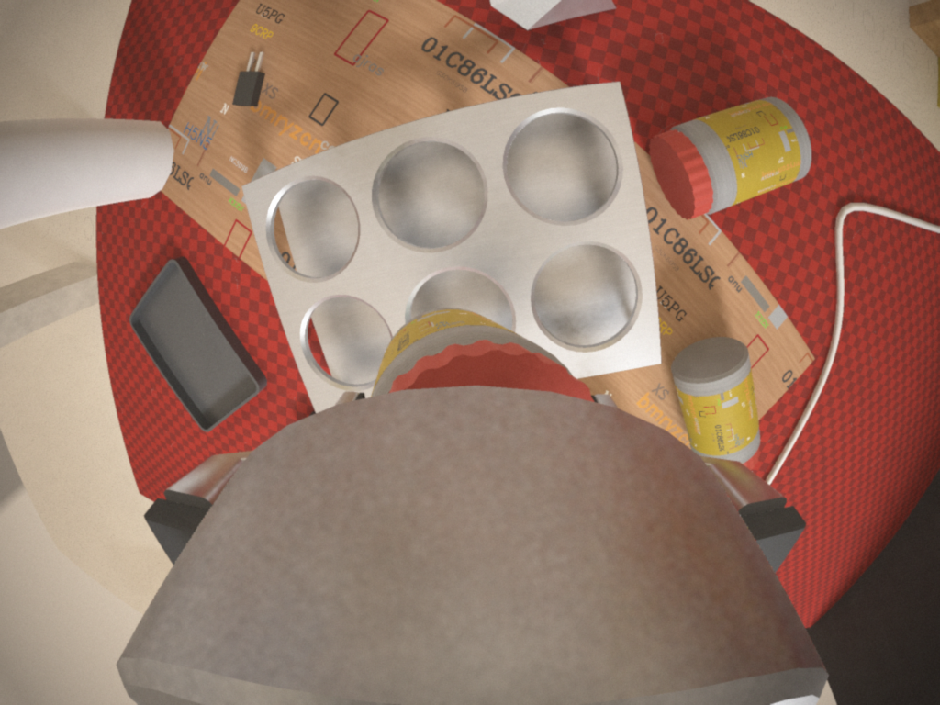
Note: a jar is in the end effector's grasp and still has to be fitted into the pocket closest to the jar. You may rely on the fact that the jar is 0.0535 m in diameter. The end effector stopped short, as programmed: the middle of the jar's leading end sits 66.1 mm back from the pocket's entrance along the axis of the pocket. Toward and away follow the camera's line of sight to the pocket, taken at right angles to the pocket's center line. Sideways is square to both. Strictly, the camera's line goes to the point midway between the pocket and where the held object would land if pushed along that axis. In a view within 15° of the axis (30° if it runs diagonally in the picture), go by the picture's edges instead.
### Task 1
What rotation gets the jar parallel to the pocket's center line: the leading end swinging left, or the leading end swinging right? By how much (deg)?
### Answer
right, 9°
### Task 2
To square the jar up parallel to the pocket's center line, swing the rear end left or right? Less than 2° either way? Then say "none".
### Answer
left
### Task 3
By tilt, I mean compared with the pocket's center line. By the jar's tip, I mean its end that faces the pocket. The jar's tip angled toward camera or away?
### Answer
away
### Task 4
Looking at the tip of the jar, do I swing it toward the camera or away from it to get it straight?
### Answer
Toward
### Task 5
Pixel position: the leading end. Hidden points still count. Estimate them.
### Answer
[448, 374]
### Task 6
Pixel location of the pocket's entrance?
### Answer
[459, 322]
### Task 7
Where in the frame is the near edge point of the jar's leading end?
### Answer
[468, 315]
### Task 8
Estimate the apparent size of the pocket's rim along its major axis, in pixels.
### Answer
105 px
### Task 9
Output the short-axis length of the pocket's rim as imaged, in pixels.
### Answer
98 px
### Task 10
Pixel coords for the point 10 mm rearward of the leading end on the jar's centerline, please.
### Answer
[451, 381]
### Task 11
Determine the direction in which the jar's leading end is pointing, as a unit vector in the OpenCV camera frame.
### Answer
[-0.15, -0.18, 0.97]
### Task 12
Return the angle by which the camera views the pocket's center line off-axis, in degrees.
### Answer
19°
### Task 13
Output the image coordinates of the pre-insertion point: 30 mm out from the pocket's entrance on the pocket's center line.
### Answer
[451, 341]
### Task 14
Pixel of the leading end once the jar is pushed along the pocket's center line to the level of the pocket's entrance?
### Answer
[467, 323]
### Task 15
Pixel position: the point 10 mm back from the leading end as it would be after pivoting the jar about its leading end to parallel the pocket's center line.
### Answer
[444, 386]
